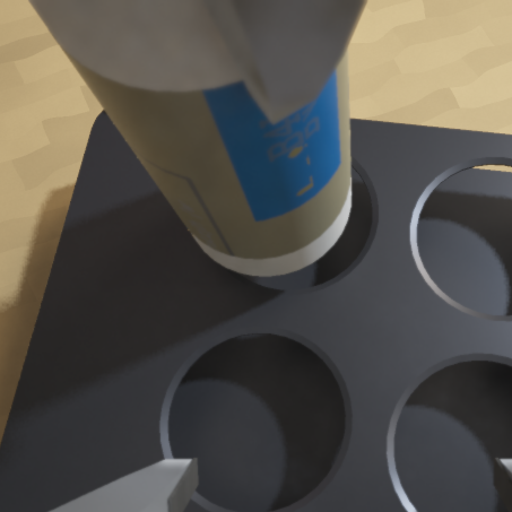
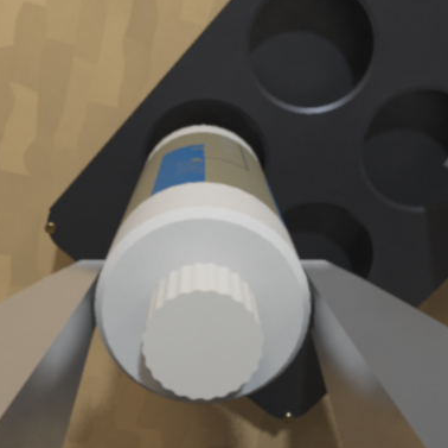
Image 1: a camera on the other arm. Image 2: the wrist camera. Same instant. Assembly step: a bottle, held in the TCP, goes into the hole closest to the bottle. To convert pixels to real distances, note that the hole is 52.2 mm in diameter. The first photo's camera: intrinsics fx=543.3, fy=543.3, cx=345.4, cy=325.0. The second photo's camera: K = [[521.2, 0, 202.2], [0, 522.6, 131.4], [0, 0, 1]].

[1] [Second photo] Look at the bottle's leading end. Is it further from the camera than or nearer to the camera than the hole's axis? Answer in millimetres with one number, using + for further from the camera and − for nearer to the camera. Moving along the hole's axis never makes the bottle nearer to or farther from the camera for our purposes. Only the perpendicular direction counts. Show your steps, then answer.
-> The second photo: leading end at (202,183), hole at (205,163)
The first photo: leading end at (269,201), hole at (291,212)
Let g be the gap along the axis, d the offset away from the second photo's camera, and s the offset to the right in the second photo
s ≈ -1.2 mm
In the second photo it looks 8.3 mm out along the axis: 0.25 g + 0.97 d + 0.01 s = 8.3
In the first photo it looks 4.6 mm out along the axis: 0.46 g - 0.31 d - 0.83 s = 4.6
Solving: g = 11.6 mm, d = 5.6 mm
Answer: 5.6
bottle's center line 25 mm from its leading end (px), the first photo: (254,154)
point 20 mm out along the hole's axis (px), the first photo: (283,180)
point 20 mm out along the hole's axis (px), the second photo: (205,176)
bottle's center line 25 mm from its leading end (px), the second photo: (202,203)
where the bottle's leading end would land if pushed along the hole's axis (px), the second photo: (202,175)
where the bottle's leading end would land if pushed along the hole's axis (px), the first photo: (275,218)
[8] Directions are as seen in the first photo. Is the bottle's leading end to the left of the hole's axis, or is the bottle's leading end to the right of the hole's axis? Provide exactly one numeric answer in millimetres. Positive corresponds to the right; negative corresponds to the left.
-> -5.7
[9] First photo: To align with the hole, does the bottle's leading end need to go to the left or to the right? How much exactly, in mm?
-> 5.7 mm right
